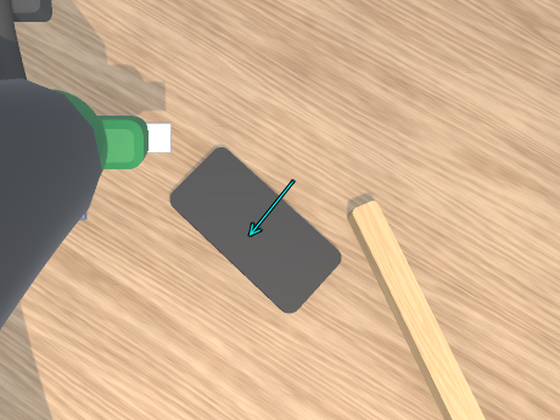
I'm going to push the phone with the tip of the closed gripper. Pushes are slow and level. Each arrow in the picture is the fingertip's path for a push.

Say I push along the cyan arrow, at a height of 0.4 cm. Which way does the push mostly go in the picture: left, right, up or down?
down

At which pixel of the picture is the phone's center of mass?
(254, 228)

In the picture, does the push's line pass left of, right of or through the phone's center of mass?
Through it

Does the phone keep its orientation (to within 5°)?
Yes.
